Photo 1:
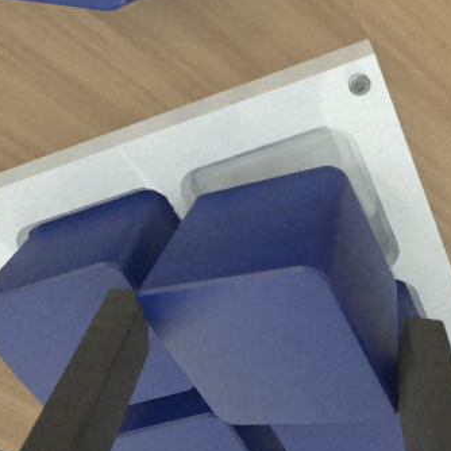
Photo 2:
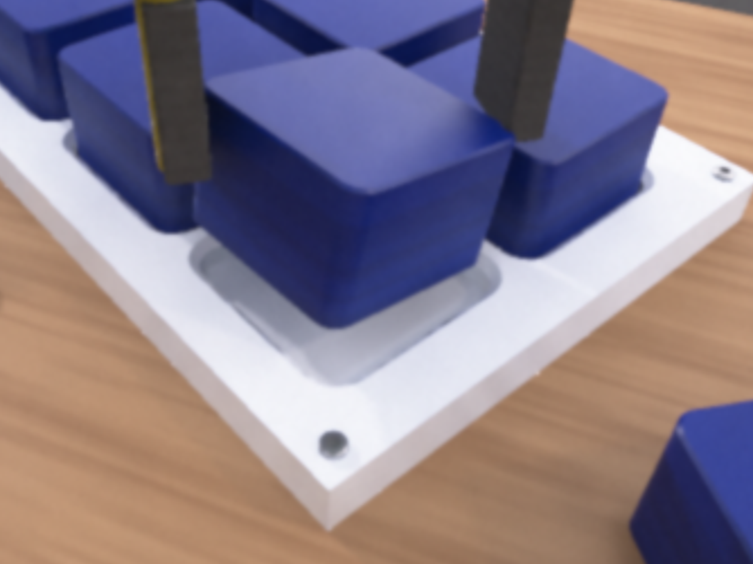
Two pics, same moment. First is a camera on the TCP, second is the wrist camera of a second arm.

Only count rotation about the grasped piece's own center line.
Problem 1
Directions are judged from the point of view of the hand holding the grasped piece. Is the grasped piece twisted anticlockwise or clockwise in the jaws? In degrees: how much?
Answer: Anticlockwise, 29°

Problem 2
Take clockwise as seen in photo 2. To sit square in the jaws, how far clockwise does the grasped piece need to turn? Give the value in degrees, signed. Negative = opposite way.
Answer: 29

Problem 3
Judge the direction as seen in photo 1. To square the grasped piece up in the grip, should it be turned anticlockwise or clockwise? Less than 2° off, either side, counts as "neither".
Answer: Clockwise

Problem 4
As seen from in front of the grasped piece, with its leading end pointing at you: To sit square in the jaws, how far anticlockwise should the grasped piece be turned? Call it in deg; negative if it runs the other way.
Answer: 29
